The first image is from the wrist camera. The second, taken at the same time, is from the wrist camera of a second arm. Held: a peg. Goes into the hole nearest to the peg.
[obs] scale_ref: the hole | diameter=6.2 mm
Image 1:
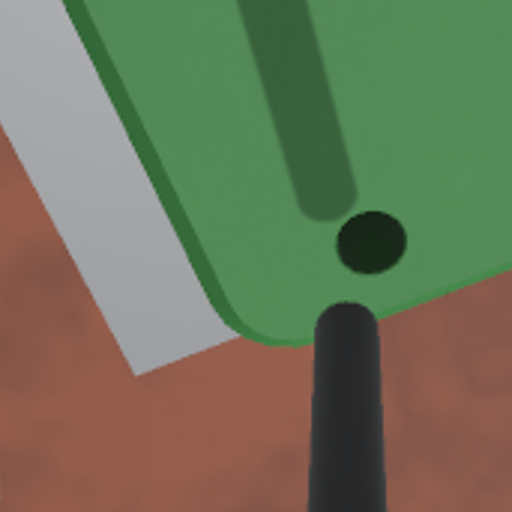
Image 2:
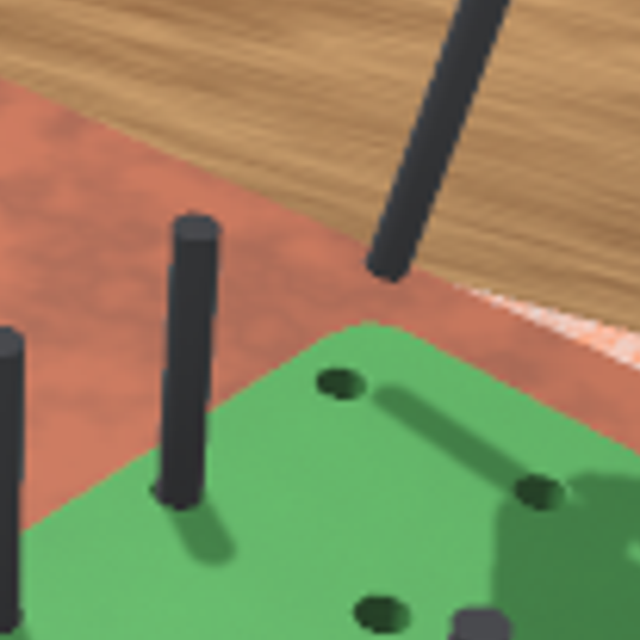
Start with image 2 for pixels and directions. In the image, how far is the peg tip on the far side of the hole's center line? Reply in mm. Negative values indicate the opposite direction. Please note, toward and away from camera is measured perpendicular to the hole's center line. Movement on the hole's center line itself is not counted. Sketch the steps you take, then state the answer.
Image 2: leading end at (386, 266), hole at (342, 383)
Image 1: leading end at (347, 331), hole at (371, 243)
Let g be the gap along the axis, d the offset away from image 2's camera, and s the offset to the right in image 2
s ≈ 3.6 mm
In image 2 it looks 13.8 mm out along the axis: 0.8 g + 0.6 d = 13.8
In image 1 it looks -3.8 mm across the axis (right is positive): -0.75 d - 0.66 s = -3.8
Solving: g = 15.8 mm, d = 1.9 mm
Answer: +1.9
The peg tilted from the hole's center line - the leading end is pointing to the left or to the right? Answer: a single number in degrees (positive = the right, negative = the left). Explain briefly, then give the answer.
Leading end at (386, 266)
30 mm back along its center line: (464, 57)
If it were straight, that would be at (413, 38)
The difference has a component of 52.2 px to the right
At about 9.38 px/mm, that's 52.2 / 9.38 = 5.6 mm
Its tail end leans asin(5.6 / 30) = 11° that way, so its leading end points to the left
Answer: -11
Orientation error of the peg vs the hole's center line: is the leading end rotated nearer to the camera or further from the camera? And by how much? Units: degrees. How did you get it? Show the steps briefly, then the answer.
If it were straight, the peg would be seen about 56° from end-on
It's seen about 53° from end-on
Its tail end leans 56 - 53 = 3° nearer to the camera, so its leading end points further from the camera
Answer: further, 3 degrees
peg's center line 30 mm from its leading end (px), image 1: (347, 496)
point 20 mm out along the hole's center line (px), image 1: (403, 359)
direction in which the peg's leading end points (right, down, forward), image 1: [-0.01, -0.42, 0.91]
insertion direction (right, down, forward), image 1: [-0.13, -0.55, 0.82]
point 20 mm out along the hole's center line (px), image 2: (357, 242)
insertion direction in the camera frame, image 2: [-0.05, 0.82, 0.58]
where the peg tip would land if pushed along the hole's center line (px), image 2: (373, 376)
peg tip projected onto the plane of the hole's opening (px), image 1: (325, 241)
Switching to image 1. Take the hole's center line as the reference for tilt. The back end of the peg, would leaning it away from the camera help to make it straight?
Yes
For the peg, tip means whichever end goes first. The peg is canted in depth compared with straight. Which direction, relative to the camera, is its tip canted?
Away from the camera
